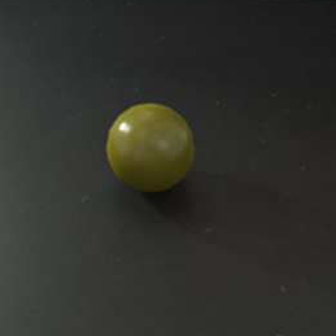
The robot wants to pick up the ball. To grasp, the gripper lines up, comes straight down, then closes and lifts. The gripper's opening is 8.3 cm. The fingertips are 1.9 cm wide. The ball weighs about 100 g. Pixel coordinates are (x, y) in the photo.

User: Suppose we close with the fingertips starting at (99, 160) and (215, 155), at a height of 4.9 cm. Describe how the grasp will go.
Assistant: A finger catches its edge, and pushes it aside.
